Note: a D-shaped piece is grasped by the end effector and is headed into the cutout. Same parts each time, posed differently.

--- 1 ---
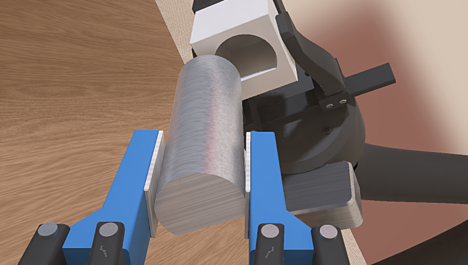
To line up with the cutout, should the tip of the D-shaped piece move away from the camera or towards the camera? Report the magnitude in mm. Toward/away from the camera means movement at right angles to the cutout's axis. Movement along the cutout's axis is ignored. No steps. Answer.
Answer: towards, 9.1 mm

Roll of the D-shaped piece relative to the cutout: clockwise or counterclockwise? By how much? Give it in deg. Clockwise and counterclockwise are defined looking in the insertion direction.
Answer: clockwise, 3 degrees
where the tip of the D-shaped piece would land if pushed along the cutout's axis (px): (210, 78)
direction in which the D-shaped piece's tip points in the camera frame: [-0.06, -0.54, 0.84]

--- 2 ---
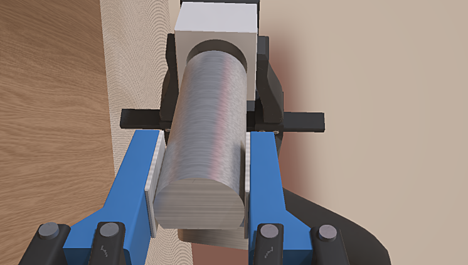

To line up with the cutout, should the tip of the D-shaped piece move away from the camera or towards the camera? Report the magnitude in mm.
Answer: 0.0 mm

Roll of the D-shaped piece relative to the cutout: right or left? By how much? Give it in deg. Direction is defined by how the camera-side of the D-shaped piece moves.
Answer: 0 degrees
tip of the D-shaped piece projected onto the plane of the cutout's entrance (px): (216, 67)
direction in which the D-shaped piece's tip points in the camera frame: [-0.02, -0.57, 0.82]

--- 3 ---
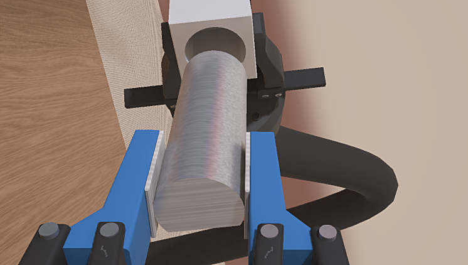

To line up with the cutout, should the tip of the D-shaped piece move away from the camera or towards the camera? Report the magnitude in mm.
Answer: towards, 2.7 mm

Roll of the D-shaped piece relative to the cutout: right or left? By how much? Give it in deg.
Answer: left, 3 degrees
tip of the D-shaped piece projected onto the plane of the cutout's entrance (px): (214, 57)
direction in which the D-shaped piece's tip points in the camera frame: [-0.02, -0.57, 0.82]
